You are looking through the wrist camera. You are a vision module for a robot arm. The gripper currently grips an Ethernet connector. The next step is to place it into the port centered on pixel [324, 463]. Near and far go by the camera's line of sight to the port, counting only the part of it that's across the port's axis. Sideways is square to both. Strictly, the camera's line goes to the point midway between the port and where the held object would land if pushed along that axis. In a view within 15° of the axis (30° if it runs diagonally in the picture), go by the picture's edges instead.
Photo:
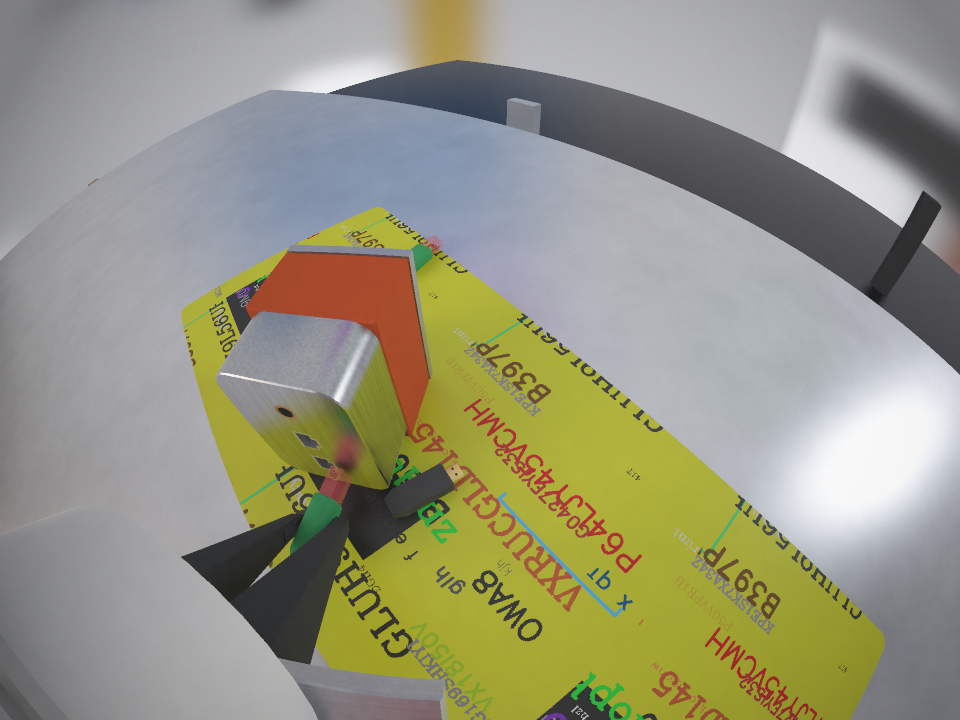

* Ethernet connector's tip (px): [341, 472]
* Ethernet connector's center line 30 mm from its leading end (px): [315, 529]
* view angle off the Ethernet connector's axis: 75°
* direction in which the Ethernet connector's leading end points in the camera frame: [0.26, -0.76, 0.60]
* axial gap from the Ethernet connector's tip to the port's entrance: 1.4 mm
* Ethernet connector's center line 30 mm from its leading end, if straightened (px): [321, 531]
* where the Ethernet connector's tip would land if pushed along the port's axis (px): [342, 469]
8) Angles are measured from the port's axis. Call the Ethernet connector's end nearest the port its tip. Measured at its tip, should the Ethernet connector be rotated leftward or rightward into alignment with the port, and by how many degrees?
Leftward, 5°
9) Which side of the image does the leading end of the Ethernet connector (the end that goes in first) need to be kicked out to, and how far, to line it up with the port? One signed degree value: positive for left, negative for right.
5°
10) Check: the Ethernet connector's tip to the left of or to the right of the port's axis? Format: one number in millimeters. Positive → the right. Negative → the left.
9.1
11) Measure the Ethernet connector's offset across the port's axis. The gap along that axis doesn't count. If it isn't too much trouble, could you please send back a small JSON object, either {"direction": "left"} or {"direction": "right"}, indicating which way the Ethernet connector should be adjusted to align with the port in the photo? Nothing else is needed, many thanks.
{"direction": "left"}
